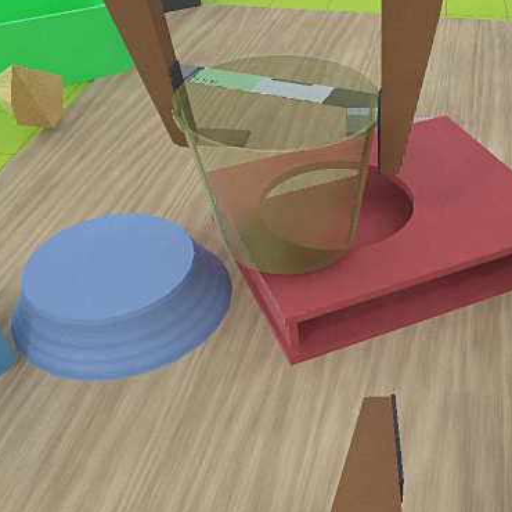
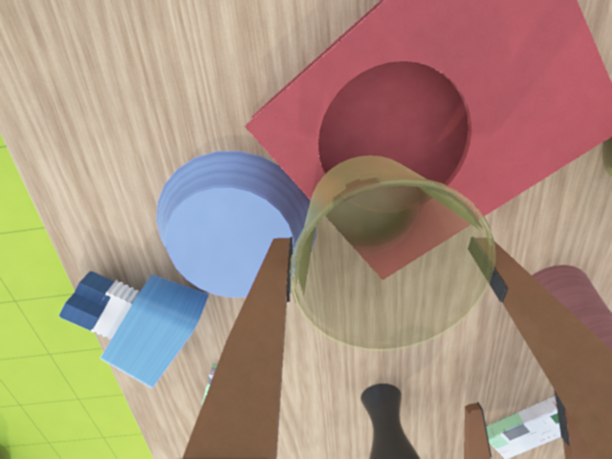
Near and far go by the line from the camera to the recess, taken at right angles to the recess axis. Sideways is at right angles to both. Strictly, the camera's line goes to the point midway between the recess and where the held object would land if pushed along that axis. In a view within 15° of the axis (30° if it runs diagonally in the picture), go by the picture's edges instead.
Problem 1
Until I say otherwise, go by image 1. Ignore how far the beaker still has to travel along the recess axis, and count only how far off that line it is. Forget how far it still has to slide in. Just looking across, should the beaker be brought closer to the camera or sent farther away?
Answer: farther away

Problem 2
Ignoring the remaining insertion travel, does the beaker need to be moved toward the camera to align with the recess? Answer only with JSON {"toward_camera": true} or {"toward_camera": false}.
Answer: {"toward_camera": false}

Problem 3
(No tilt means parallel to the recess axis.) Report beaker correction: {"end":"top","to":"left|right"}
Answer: {"end":"top","to":"left"}

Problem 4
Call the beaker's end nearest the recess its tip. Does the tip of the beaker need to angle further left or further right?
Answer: Further right

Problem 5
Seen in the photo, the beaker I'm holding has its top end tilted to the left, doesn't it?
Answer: No

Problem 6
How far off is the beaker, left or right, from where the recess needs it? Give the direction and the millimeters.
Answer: 18 mm left
